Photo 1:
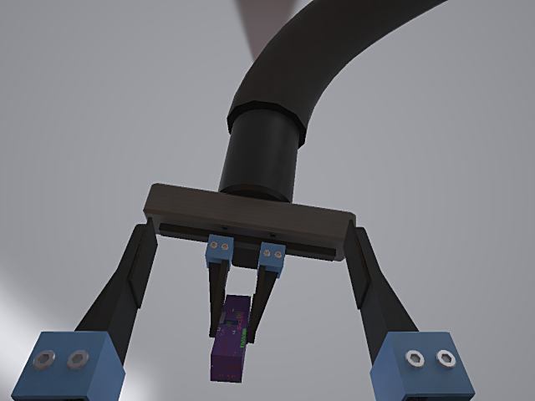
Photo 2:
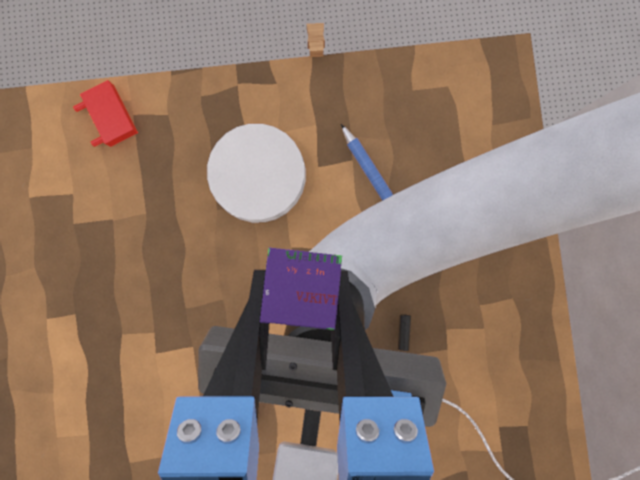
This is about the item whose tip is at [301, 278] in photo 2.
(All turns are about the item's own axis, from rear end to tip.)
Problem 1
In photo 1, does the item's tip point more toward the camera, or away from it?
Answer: toward

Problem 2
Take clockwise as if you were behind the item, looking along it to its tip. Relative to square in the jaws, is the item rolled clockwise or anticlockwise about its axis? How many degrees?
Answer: 5 degrees clockwise

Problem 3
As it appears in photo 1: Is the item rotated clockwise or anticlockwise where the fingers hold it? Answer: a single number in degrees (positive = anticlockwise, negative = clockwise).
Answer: 5
